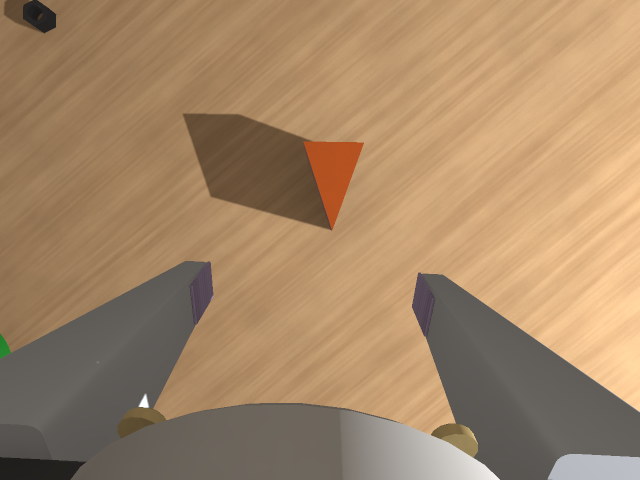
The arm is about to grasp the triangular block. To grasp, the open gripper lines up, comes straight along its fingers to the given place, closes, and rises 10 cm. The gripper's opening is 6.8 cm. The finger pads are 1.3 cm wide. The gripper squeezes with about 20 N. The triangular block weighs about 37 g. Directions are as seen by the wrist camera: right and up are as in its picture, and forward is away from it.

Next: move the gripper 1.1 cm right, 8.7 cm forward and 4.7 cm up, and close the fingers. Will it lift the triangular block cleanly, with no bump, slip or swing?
No.

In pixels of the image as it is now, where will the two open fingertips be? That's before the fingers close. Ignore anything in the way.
(278, 183) and (391, 189)

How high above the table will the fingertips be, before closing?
4.2 cm
